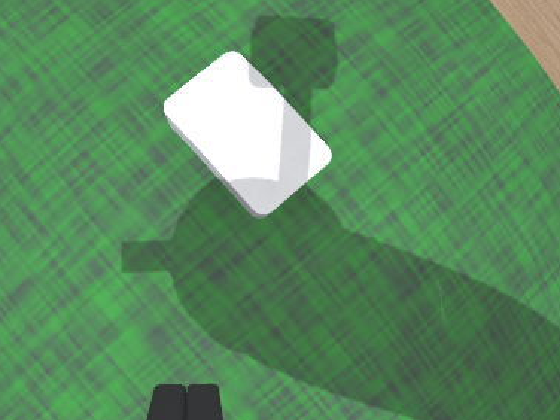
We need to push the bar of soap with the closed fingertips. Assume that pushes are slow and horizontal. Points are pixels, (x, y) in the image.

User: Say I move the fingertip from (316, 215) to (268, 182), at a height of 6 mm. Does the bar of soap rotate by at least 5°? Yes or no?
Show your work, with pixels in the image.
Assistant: In the image, it goes mostly left.
The center of mass is at (246, 134).
The push's line passes below the center of mass.
Pushing left, below the center of mass, turns it clockwise.
Answer: Yes
